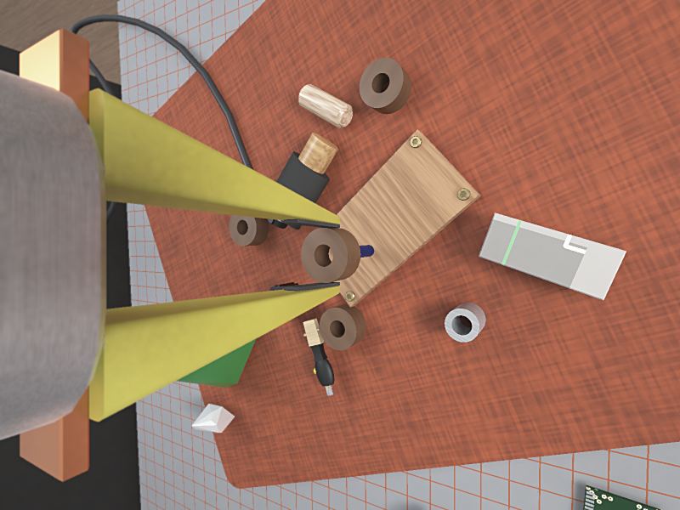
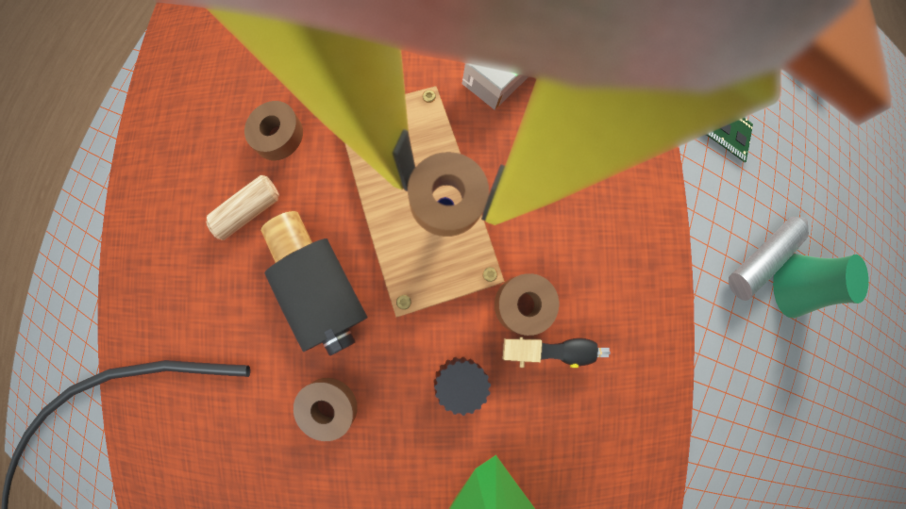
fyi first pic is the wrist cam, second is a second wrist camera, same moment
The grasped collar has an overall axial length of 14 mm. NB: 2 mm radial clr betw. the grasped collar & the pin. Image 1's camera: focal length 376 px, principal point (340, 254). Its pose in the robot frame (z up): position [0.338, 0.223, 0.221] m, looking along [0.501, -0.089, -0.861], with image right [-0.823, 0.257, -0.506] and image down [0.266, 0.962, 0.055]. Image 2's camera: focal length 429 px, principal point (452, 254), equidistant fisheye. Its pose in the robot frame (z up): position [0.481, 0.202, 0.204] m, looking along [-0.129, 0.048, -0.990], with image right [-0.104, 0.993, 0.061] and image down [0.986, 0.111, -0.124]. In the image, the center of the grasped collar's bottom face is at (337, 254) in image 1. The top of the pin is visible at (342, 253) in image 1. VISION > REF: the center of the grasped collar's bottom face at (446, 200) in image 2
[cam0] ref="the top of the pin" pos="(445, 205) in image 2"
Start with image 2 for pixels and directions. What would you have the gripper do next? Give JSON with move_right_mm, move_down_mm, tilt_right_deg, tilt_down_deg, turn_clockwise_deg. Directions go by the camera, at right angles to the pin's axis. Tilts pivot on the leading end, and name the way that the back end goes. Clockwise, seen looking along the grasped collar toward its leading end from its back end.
{"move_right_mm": -0.2, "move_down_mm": 0.7, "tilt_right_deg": 0, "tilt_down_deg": 0, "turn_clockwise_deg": 0}
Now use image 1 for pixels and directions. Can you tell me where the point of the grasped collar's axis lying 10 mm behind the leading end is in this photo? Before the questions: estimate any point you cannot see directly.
(327, 255)
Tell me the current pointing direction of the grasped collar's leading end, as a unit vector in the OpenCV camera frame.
[0.51, -0.06, 0.86]
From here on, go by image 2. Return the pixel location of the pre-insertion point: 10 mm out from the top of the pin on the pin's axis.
(446, 199)
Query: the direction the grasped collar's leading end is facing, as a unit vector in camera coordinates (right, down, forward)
[-0.06, 0.12, 0.99]
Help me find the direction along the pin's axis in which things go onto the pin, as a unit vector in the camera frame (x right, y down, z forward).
[-0.06, 0.12, 0.99]
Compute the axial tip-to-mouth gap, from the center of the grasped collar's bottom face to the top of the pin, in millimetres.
6.8
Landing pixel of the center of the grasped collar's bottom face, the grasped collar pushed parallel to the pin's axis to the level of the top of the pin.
(445, 204)
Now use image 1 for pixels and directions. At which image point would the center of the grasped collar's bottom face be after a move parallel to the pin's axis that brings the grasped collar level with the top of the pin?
(343, 253)
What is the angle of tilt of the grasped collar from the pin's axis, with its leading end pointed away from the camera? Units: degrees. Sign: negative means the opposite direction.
0
